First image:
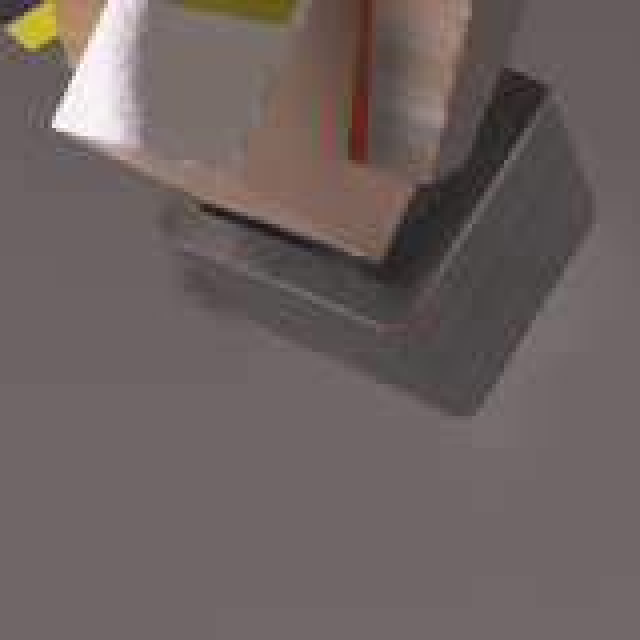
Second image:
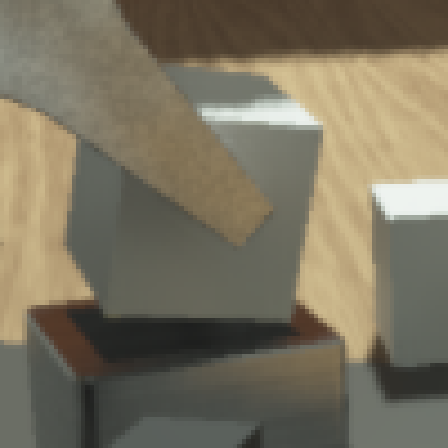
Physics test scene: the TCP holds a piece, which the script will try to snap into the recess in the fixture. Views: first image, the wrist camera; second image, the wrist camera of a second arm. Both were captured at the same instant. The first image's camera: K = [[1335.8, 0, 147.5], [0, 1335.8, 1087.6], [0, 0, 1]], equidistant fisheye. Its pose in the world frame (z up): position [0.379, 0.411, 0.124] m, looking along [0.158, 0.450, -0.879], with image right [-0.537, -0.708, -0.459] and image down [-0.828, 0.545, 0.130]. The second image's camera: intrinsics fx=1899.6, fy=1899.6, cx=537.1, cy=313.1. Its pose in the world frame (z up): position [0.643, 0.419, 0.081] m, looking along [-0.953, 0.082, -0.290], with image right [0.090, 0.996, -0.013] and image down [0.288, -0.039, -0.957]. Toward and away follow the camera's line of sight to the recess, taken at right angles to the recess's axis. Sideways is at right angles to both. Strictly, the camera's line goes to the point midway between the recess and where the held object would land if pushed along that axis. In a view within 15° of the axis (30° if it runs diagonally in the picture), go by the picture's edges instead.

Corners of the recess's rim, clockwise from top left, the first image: (306, 40), (498, 102), (385, 283), (198, 210)
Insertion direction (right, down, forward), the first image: [0.46, -0.13, 0.88]
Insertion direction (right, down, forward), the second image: [0.01, 0.96, 0.29]
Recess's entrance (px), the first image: (344, 154)
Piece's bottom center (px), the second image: (175, 284)
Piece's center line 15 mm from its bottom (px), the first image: (232, 67)
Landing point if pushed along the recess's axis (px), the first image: (353, 157)
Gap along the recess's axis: 3.9 mm
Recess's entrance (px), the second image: (179, 322)
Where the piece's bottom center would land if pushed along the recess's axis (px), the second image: (177, 320)

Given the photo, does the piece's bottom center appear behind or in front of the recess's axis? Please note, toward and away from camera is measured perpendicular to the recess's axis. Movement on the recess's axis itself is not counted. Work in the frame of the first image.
In front

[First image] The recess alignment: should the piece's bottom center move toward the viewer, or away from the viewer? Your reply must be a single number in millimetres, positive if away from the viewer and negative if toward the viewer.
0.8
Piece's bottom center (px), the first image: (337, 135)
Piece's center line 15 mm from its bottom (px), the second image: (195, 147)
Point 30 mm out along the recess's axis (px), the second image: (159, 35)

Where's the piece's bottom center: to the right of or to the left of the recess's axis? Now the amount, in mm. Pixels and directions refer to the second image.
0.2 mm left
